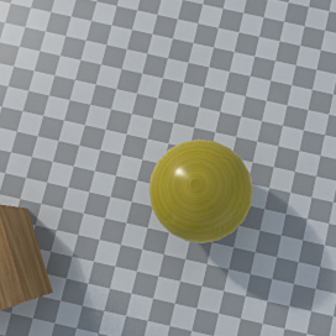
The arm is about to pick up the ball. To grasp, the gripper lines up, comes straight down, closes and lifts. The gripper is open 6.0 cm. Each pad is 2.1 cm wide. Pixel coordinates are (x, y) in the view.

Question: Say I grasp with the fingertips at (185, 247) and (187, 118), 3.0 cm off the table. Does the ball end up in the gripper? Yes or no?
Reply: Yes
